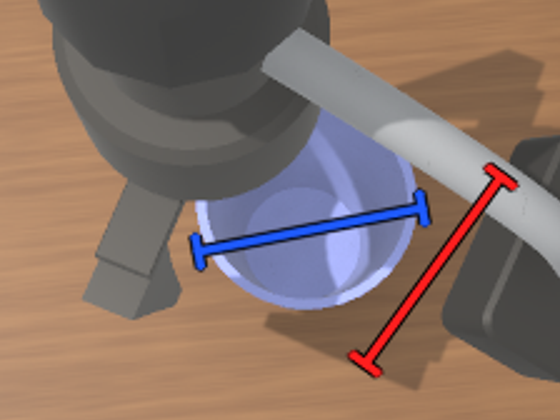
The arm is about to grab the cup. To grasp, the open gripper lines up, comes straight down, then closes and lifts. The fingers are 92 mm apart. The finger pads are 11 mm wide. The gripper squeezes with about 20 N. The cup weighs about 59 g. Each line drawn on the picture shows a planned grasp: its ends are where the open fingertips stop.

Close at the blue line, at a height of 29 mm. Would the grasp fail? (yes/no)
no
